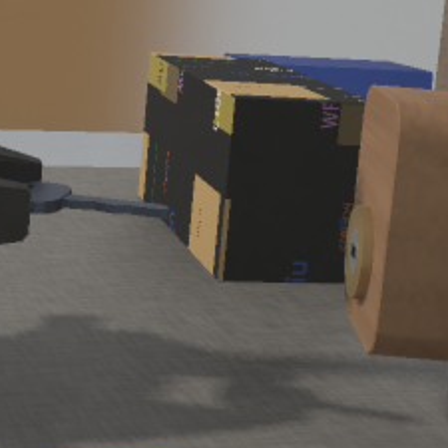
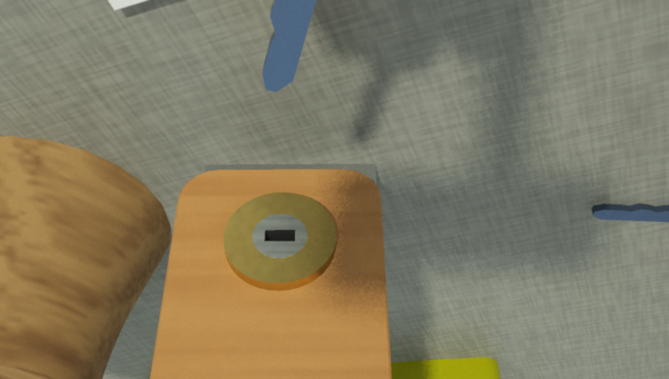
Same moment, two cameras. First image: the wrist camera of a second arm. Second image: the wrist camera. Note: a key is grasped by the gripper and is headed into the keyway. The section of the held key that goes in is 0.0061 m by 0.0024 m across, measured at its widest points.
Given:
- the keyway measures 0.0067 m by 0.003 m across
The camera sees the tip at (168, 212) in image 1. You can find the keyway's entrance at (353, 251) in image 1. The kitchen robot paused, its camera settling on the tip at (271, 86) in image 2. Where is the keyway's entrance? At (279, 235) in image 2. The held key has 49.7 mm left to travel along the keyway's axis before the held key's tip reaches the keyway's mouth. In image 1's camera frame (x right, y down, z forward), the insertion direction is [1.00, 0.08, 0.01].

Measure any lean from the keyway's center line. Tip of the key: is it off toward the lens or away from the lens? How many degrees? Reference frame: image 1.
Toward the lens, 15°
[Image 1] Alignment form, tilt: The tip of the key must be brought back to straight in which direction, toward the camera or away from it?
The tip must be brought back 15° away from the camera.
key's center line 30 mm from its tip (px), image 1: (61, 200)
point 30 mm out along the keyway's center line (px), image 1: (240, 241)
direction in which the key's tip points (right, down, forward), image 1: [0.97, 0.09, -0.25]
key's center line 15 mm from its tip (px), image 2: (290, 13)
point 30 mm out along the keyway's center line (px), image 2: (271, 141)
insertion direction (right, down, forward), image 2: [0.00, 0.64, 0.77]
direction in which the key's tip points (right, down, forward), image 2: [-0.25, 0.64, 0.73]
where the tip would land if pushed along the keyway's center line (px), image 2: (285, 257)
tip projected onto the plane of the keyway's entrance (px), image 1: (355, 228)
